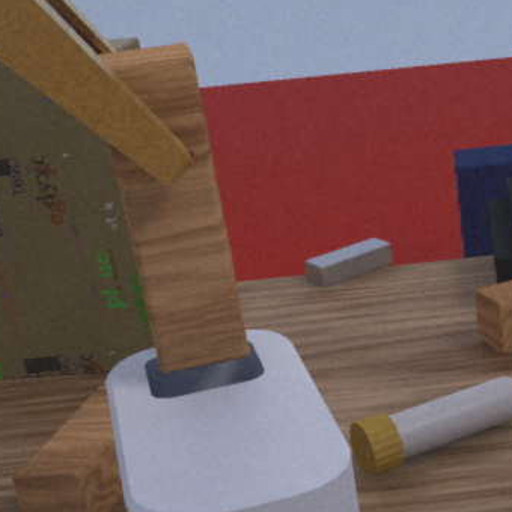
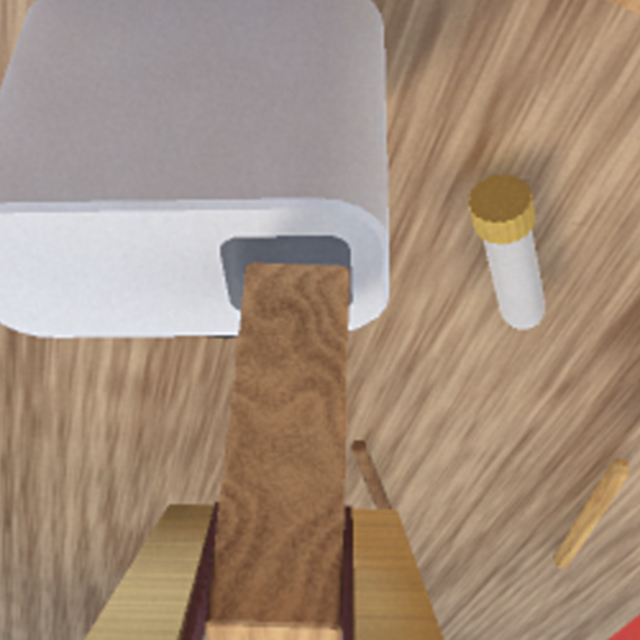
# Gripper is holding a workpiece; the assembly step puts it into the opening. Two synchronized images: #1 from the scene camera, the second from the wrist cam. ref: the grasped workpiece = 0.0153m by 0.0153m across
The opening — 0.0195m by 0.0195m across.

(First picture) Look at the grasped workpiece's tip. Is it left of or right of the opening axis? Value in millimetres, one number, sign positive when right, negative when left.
0.6
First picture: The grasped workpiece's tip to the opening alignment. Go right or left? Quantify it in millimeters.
left, 0.6 mm
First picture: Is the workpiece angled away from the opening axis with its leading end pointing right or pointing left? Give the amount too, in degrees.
0 degrees
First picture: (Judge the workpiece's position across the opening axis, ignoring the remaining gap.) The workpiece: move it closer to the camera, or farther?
Closer
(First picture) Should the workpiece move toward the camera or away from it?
toward
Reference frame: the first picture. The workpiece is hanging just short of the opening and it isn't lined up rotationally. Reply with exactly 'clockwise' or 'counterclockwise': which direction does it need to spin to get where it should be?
counterclockwise
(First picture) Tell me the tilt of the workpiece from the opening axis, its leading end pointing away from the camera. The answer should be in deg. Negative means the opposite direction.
1
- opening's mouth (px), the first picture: (203, 367)
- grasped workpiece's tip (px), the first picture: (203, 349)
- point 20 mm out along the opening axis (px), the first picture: (182, 261)
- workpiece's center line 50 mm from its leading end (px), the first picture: (144, 66)
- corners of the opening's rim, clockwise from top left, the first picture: (142, 359), (249, 337), (268, 376), (152, 402)
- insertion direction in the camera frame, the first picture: [0.08, 0.91, 0.41]
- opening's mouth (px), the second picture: (288, 276)
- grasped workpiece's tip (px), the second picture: (298, 293)
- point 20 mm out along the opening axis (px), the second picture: (281, 391)
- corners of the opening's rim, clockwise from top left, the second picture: (216, 237), (349, 235), (353, 312), (232, 314)
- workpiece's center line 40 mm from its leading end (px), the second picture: (280, 552)
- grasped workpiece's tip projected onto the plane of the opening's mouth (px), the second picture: (299, 279)
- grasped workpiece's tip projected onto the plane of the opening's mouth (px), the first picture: (206, 363)
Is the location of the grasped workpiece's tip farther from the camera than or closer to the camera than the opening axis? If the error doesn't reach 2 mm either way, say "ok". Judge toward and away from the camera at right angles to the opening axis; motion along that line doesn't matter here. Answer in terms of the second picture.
ok
